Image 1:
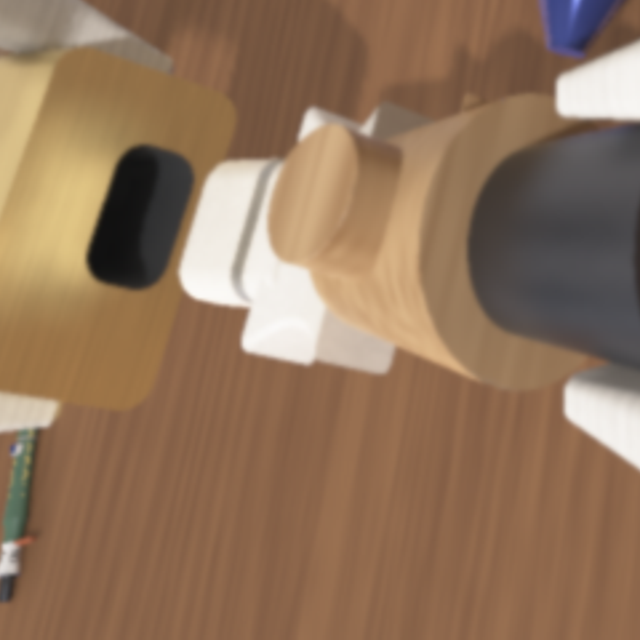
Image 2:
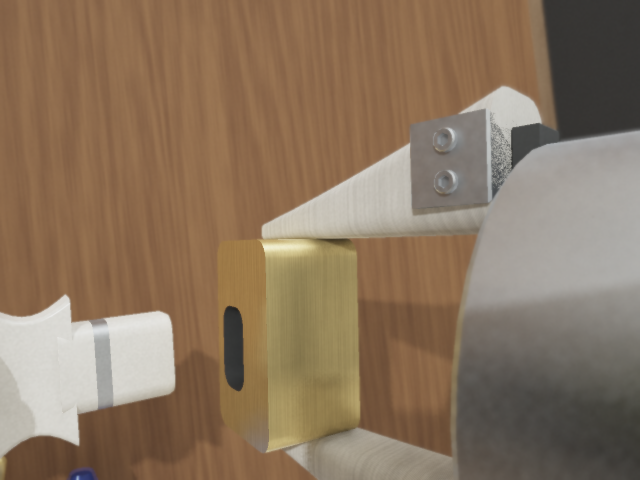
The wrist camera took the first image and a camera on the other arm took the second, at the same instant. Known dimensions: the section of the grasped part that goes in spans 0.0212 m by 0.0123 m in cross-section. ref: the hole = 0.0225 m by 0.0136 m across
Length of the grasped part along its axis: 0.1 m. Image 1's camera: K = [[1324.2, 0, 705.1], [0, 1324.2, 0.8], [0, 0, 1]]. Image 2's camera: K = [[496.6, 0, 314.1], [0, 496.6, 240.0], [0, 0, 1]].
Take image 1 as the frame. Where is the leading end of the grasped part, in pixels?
(227, 232)
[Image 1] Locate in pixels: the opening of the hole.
(141, 216)
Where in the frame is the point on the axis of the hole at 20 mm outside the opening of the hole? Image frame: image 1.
(202, 223)
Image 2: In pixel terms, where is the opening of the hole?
(233, 347)
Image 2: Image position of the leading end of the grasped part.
(167, 351)
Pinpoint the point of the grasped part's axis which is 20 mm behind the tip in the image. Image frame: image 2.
(85, 365)
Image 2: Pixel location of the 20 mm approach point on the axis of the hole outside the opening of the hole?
(158, 357)
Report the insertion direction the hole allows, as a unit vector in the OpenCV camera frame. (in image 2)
[0.85, -0.01, 0.53]
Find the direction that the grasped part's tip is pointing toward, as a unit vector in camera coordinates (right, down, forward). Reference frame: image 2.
[0.85, -0.06, 0.52]
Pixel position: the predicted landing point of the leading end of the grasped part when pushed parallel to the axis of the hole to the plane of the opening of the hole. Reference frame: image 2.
(224, 343)
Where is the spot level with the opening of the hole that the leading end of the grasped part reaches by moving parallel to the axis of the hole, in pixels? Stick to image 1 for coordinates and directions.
(178, 226)
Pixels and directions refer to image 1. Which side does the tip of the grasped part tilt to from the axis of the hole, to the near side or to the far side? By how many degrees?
1 degree to the near side
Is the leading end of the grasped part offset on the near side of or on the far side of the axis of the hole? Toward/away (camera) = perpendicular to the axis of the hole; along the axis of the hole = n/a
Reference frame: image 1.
Far side
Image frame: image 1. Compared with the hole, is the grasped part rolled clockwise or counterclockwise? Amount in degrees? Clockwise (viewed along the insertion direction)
1 degree clockwise
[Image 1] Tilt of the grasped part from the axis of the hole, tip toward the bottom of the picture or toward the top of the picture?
Down
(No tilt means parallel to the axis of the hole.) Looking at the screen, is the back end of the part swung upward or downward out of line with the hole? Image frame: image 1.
upward
